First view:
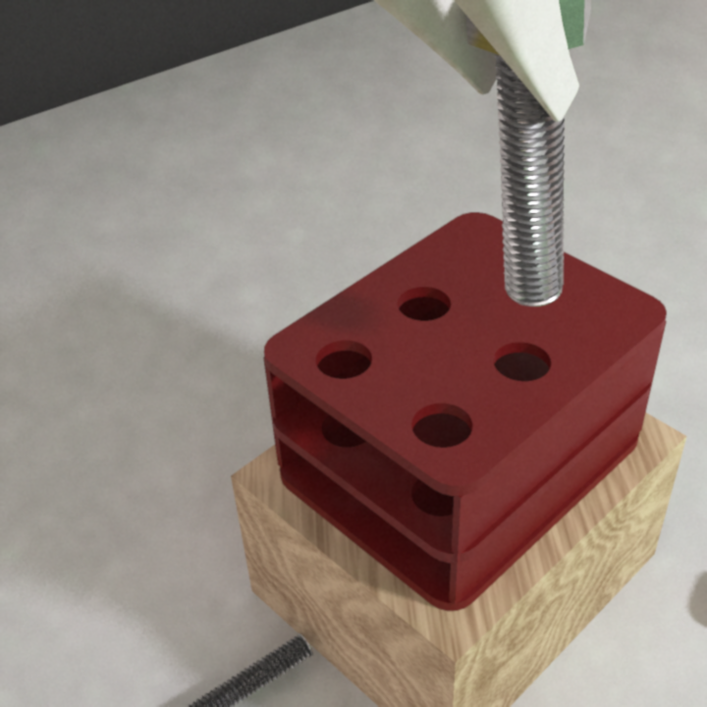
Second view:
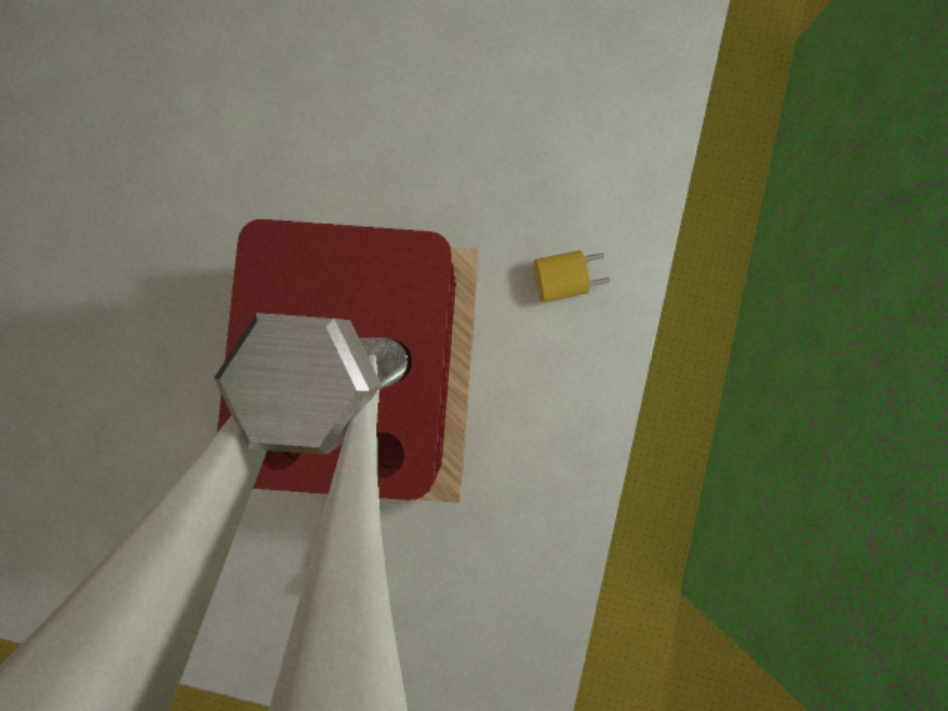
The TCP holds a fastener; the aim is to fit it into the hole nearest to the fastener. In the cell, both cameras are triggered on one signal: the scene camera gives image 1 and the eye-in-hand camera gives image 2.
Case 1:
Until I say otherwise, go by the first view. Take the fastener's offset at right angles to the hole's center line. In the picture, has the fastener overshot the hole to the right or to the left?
It has overshot to the right.

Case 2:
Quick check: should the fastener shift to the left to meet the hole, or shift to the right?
It should shift to the left.

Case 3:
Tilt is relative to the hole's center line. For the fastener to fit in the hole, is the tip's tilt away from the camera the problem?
Yes

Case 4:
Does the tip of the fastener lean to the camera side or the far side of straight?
It leans to the far side, by 4.4°.

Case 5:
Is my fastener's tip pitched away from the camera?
Yes.

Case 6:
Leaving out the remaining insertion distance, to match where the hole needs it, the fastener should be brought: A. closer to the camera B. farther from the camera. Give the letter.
B

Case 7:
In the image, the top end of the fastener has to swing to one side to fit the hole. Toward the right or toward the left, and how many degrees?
Toward the right, 5.1°

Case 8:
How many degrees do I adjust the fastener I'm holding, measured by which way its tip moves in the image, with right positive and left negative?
-5.1°

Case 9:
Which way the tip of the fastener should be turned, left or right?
It should be turned to the left.
